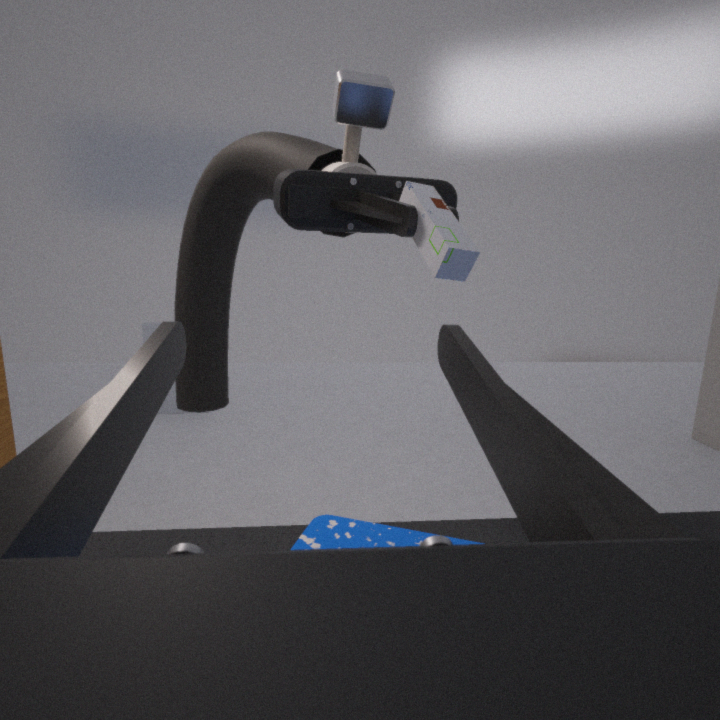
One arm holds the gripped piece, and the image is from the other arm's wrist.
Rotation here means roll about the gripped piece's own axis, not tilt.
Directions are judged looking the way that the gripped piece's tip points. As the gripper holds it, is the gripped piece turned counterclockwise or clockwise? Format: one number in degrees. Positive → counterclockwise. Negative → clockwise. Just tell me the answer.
7
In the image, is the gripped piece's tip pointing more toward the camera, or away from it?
toward
